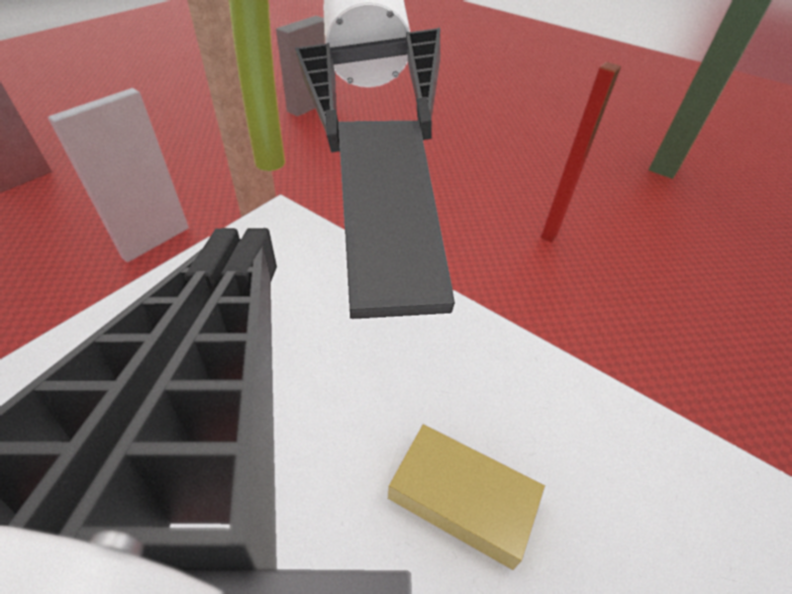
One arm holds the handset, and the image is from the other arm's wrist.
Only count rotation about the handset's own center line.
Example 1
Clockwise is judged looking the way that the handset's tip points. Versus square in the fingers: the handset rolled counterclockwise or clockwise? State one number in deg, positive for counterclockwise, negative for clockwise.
8

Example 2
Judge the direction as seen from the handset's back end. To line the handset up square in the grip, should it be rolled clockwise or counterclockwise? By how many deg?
clockwise, 8°

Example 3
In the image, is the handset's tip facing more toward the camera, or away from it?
toward

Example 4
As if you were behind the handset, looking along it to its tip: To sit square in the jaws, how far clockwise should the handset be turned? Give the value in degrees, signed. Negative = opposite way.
8

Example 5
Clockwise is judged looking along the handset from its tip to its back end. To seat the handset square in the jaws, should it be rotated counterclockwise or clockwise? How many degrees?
counterclockwise, 8°
